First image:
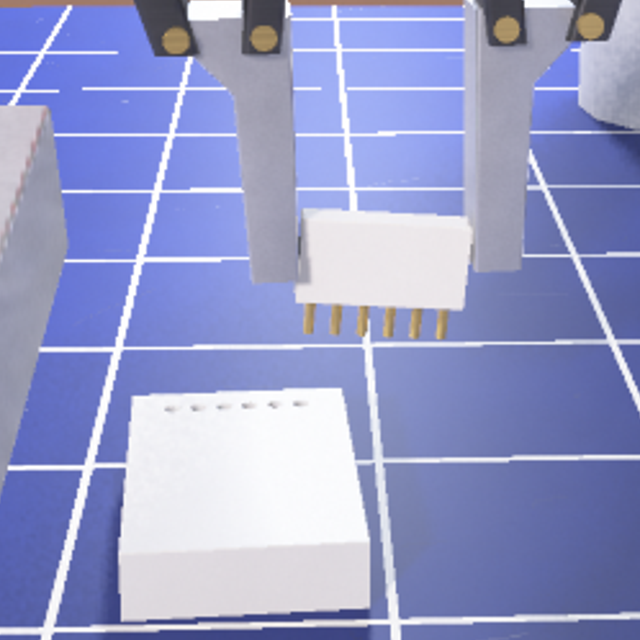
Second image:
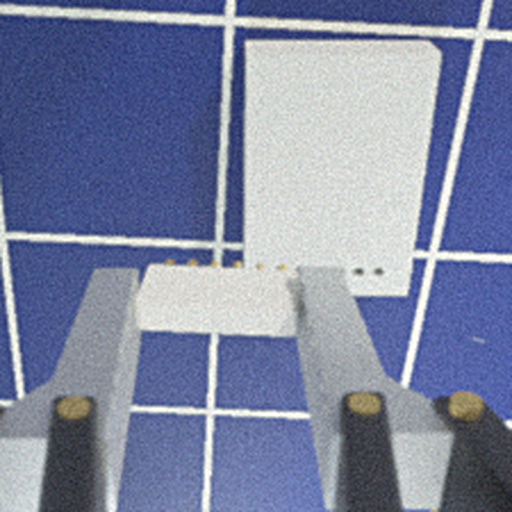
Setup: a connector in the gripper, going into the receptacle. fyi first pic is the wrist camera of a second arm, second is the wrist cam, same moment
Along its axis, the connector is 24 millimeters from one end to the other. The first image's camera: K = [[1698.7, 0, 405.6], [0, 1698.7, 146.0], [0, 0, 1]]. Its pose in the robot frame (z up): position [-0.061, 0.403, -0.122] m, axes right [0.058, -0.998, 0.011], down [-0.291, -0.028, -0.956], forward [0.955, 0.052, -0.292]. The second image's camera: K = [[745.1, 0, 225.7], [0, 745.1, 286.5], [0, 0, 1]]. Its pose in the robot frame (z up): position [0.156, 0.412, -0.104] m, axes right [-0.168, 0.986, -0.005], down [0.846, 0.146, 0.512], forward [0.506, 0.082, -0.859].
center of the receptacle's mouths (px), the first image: x=237, y=405
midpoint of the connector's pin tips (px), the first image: x=374, y=334
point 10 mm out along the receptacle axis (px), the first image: x=236, y=359
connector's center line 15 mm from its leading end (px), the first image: x=382, y=261
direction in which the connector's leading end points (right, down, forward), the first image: [-0.10, 0.94, 0.32]
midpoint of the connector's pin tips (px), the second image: x=226, y=265
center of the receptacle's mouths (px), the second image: x=328, y=272
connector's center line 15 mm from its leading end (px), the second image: x=219, y=297
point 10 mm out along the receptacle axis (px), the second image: x=333, y=292
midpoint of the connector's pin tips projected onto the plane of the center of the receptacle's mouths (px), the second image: x=226, y=225
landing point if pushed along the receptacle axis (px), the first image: x=374, y=430
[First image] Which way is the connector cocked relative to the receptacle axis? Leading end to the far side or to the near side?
far side
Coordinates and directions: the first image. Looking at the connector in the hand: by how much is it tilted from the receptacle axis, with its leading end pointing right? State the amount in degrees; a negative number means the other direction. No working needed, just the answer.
-5.0
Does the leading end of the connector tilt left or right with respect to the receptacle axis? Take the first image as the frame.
left
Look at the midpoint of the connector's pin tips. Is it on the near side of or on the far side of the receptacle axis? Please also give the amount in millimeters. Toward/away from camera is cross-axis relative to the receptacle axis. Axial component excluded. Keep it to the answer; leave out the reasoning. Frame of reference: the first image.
12.0 mm to the near side
